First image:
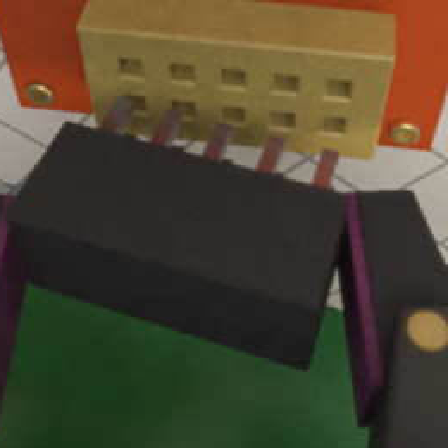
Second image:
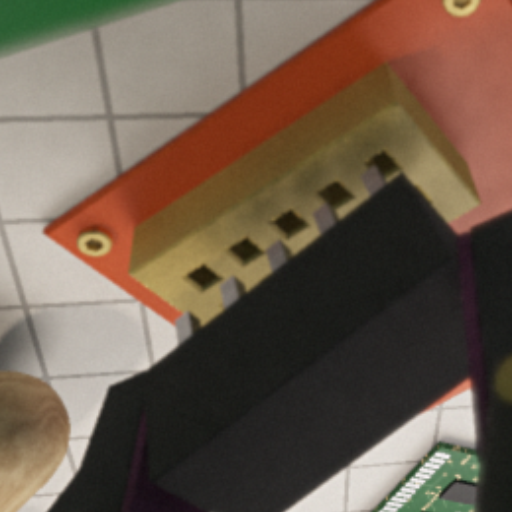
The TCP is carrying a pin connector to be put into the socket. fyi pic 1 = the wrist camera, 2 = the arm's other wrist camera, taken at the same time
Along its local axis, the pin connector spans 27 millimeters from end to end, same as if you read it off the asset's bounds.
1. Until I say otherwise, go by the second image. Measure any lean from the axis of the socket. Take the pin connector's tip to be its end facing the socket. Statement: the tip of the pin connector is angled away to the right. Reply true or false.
false
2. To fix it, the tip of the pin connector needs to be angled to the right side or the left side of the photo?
It needs to be angled to the right side.
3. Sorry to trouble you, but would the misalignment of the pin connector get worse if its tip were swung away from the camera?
Yes
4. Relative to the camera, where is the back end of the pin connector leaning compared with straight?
Toward the camera
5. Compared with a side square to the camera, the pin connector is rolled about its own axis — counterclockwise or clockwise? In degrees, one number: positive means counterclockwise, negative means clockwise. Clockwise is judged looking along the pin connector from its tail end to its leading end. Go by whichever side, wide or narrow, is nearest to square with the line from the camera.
+24
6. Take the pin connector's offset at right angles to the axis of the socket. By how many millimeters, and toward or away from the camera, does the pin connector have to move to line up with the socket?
2.3 mm away from the camera.
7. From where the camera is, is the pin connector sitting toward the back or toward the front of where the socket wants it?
front
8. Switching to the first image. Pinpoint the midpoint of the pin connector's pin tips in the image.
(225, 146)
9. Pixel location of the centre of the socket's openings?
(232, 98)
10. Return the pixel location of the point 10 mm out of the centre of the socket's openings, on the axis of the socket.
(222, 146)
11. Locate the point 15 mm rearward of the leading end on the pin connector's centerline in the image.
(190, 224)
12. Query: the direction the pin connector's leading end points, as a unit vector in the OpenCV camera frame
[0.31, -0.69, 0.66]
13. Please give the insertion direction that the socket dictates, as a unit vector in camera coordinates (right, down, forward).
[0.14, -0.71, 0.69]
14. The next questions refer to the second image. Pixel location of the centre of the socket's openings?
(306, 240)
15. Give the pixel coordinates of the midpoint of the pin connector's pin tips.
(296, 265)
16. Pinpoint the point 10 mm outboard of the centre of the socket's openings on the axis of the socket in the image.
(311, 289)
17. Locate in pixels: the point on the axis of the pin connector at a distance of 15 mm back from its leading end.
(320, 338)
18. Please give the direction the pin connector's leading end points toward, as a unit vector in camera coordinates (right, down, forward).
[-0.29, -0.54, 0.79]
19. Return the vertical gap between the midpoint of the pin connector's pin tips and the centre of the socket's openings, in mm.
7.5
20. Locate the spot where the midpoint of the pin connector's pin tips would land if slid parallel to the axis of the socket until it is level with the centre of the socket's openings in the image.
(293, 229)
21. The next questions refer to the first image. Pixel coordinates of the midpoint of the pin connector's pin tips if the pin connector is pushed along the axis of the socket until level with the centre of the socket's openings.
(232, 111)
